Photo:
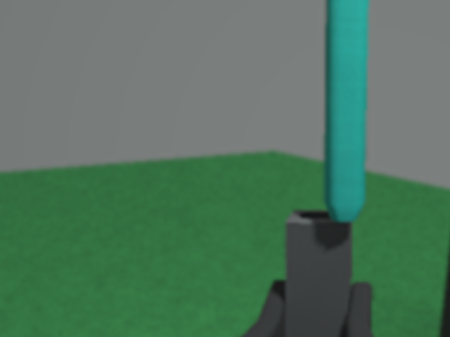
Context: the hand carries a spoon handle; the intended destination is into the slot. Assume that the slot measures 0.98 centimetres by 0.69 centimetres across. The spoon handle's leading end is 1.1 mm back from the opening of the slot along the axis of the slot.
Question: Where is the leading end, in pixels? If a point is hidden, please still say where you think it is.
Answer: [344, 219]

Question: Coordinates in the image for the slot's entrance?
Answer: [320, 215]

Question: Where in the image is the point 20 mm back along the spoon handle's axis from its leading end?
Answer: [345, 124]

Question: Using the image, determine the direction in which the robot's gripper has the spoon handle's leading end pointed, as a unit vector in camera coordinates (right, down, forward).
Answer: [-0.02, 0.99, 0.15]

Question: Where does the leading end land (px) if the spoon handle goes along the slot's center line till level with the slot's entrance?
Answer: [343, 224]

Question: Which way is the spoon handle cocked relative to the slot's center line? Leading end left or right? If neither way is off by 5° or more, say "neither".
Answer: neither

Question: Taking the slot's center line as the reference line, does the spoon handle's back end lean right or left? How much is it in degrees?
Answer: 0°

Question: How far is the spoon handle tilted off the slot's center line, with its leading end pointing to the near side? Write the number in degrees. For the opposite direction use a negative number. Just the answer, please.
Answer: 0

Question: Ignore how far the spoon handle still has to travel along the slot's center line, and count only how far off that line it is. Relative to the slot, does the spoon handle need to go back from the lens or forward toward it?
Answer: Back from the lens, 7 mm.

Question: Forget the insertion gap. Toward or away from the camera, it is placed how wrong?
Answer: Too much toward the camera
